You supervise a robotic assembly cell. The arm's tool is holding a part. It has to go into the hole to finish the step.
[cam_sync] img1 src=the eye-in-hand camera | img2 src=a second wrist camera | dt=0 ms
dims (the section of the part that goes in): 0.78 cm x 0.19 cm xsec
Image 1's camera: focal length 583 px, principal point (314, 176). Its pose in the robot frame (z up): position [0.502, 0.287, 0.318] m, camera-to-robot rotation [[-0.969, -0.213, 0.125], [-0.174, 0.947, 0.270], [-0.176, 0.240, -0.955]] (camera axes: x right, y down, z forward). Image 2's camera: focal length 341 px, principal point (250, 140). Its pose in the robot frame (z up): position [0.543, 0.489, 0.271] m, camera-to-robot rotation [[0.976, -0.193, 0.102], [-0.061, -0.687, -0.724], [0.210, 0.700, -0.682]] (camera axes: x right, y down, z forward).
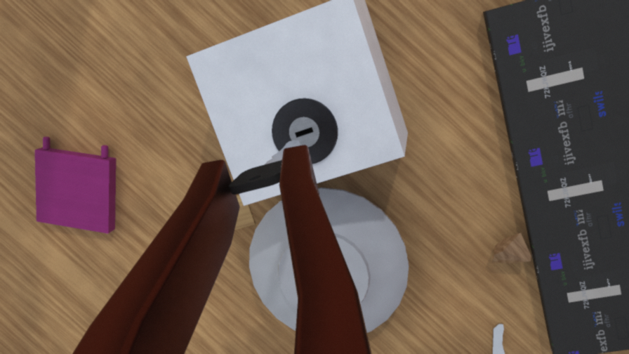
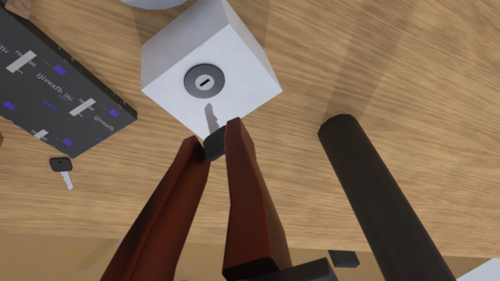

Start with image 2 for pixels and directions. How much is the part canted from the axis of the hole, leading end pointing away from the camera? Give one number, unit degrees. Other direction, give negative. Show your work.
Leading end at (209, 104)
50 mm back along its center line: (221, 152)
If it were straight, that would be at (220, 158)
The difference has a component of 5.8 px towards the camera
At about 1.16 px/mm, that's 5.8 / 1.16 = 5.0 mm
Its tail end leans asin(5.0 / 50) = 6° that way, so its leading end points away from the camera
Answer: +6
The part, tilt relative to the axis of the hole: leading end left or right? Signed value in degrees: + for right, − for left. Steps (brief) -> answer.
Leading end at (209, 104)
50 mm back along its center line: (221, 152)
If it were straight, that would be at (220, 158)
The difference has a component of 2.4 px right
At about 1.75 px/mm, that's 2.4 / 1.75 = 1.4 mm
Its tail end leans asin(1.4 / 50) = 2° that way, so its leading end points left
Answer: -2
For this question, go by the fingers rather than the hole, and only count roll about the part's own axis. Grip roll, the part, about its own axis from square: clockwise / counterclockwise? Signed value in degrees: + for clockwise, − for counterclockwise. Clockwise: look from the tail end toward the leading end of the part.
-7
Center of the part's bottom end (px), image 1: (292, 142)
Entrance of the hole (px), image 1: (304, 132)
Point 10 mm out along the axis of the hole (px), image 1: (299, 136)
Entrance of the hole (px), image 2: (204, 82)
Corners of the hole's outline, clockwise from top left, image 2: (199, 84), (208, 78), (210, 80), (201, 86)
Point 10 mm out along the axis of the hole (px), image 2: (206, 90)
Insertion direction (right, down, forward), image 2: [-0.21, -0.70, 0.68]
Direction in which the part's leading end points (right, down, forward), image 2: [-0.23, -0.62, 0.75]
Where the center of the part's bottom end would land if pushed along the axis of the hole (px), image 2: (204, 82)
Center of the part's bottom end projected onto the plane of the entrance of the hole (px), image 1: (304, 132)
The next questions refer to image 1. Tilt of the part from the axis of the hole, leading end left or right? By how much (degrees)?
Right, 3 degrees
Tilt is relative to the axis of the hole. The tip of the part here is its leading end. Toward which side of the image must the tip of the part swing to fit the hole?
Left
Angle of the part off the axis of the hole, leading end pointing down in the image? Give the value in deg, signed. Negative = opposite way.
-5
